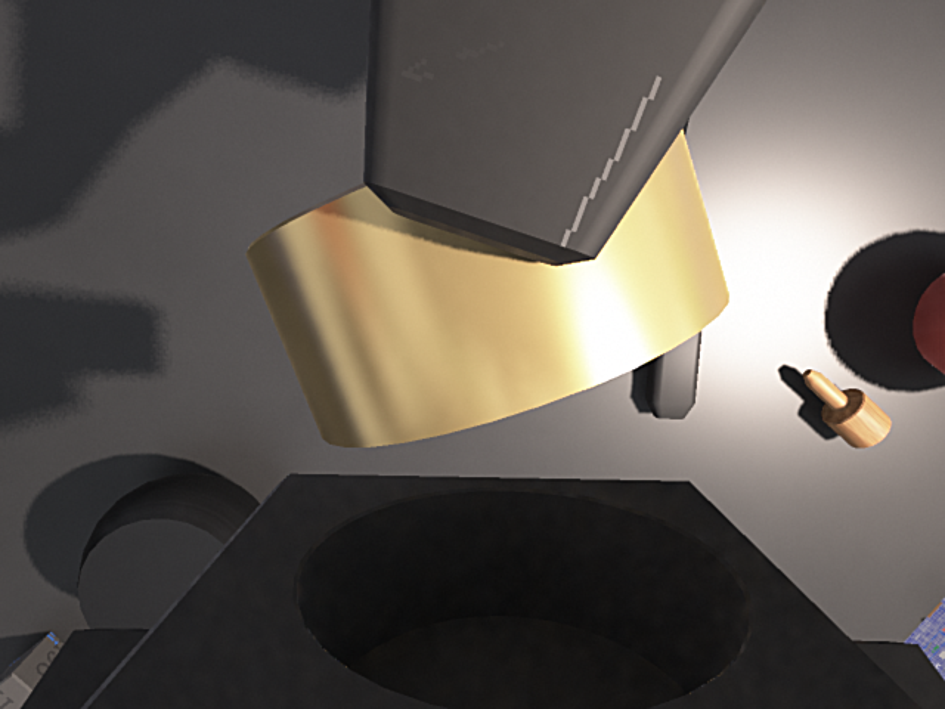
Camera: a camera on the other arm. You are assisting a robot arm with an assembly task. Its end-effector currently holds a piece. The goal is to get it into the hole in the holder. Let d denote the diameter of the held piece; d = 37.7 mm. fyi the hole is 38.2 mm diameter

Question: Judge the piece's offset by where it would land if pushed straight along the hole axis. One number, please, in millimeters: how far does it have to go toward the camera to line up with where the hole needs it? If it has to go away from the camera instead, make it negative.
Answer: +4.2 mm
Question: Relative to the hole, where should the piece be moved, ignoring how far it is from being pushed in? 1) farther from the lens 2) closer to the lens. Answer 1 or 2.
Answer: 2
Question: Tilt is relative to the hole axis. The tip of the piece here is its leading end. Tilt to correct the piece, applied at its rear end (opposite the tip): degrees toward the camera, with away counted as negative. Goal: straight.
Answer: -4°
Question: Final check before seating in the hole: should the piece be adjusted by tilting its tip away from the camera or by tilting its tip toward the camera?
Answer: It should be adjusted by tilting its tip 4° toward the camera.
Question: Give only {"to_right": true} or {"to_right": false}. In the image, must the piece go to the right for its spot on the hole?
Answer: {"to_right": true}
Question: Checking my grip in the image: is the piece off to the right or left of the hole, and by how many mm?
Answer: Left, 0.7 mm
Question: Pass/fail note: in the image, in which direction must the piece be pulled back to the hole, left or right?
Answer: Right
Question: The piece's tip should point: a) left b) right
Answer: a
